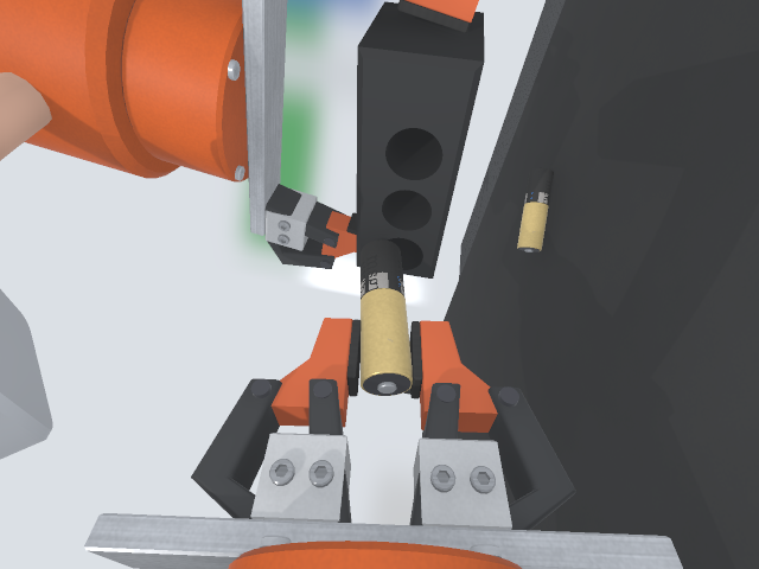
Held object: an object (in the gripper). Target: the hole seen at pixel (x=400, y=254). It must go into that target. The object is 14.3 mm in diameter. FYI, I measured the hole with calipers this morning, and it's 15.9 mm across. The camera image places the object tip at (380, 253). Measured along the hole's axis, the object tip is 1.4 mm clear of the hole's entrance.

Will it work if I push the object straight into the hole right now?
Not yet. Tilt the object's back end 11.7 degrees left, pivoting on its tip. Move the object 7.1 mm right. Then push it straight in.
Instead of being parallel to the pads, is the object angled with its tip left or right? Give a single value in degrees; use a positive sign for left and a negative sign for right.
3.8
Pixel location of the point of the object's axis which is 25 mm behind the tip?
(383, 310)
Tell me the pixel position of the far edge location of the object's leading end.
(378, 267)
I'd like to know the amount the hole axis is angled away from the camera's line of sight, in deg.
44.8
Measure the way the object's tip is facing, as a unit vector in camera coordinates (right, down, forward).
[-0.03, -0.76, 0.65]
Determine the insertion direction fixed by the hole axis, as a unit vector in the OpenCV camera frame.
[0.17, -0.74, 0.65]
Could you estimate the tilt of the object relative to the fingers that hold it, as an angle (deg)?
5.2
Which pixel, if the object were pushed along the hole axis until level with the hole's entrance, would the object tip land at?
(381, 251)
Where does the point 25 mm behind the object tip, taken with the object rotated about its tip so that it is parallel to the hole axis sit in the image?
(366, 309)
